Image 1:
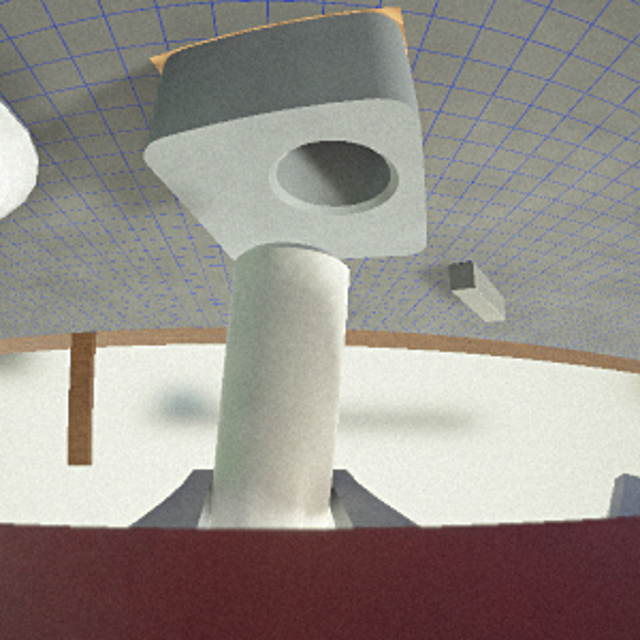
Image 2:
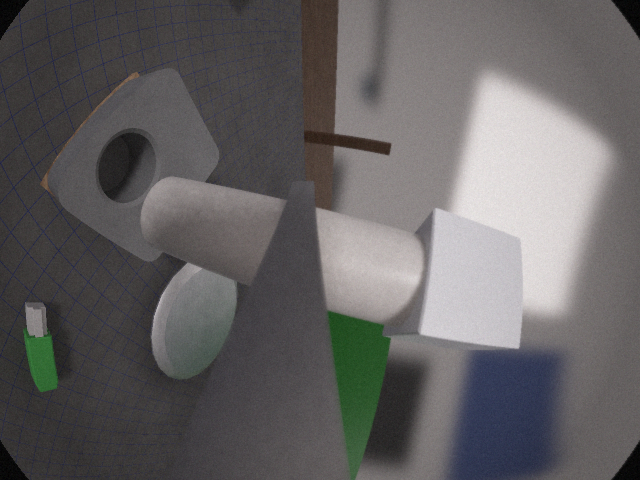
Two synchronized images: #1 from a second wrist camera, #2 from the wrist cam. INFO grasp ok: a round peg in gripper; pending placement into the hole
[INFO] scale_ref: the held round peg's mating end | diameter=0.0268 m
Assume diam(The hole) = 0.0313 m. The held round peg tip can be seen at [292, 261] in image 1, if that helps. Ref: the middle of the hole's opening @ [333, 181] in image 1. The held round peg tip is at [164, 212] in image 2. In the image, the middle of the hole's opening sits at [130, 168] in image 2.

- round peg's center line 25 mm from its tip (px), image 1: [283, 364]
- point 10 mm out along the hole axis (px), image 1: [334, 210]
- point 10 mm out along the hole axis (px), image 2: [140, 171]
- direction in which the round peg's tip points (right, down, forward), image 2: [-0.96, -0.26, 0.11]
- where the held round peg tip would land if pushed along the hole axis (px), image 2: [129, 197]
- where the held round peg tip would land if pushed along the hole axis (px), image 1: [294, 164]
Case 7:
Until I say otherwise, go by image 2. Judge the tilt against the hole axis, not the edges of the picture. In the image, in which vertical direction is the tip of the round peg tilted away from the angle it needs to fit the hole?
Down
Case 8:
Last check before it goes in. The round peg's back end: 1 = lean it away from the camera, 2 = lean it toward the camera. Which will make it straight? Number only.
2
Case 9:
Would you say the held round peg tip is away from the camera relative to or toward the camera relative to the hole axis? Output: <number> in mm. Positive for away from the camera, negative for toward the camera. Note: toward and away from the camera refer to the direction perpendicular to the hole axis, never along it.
5
